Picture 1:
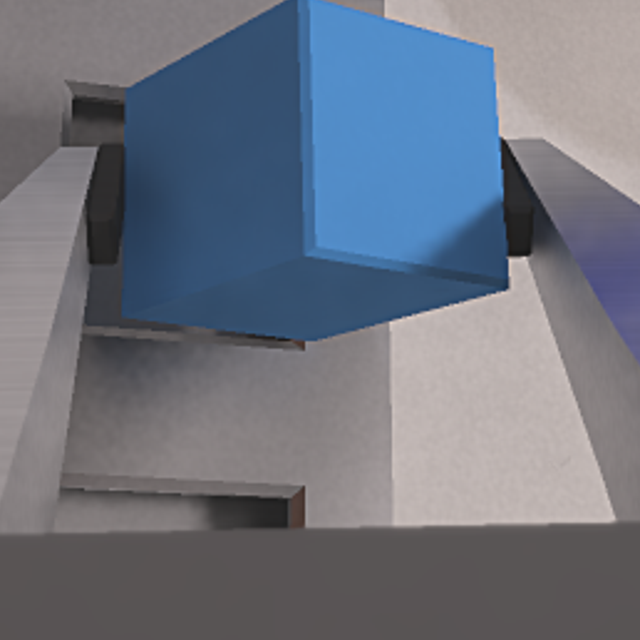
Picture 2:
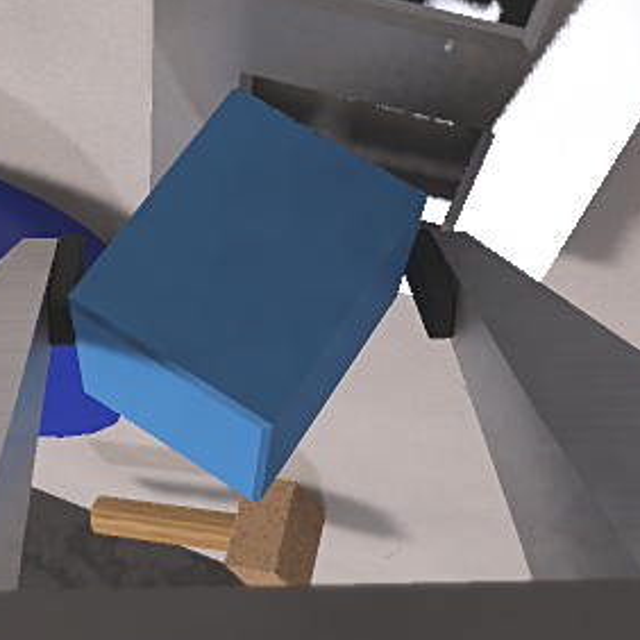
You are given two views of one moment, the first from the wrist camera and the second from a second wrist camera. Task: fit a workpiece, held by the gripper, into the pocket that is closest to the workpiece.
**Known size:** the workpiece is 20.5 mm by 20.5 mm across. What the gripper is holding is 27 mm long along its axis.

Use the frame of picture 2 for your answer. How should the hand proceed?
Tilt the workpiece's rear end 19° right, pivoting on its leading end. Turn it 2° clockwise, as seen from its rear end. Shift the workpiece 2.0 mm right and 1.5 mm away from the camera. Then slide it straight in.
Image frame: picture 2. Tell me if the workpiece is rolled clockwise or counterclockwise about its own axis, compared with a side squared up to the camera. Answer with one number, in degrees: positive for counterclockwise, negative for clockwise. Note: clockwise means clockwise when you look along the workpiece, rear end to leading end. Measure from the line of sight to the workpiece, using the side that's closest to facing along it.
13
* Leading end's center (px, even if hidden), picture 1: (216, 218)
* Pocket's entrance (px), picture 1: (184, 214)
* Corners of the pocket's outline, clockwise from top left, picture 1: (74, 91), (296, 117), (295, 339), (60, 321)
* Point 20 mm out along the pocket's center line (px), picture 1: (242, 147)
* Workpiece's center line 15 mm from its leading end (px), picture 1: (318, 178)
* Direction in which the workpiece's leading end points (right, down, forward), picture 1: [-0.58, 0.28, 0.77]
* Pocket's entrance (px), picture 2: (350, 166)
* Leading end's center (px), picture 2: (322, 192)
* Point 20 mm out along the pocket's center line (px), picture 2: (306, 348)
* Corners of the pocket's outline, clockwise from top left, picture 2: (250, 80), (483, 136), (438, 241), (235, 191)
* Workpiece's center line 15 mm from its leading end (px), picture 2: (237, 309)
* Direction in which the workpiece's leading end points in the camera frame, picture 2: [0.56, -0.72, 0.40]
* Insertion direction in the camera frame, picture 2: [0.25, -0.85, 0.46]
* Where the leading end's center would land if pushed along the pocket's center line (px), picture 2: (331, 153)
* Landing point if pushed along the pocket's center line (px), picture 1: (204, 231)
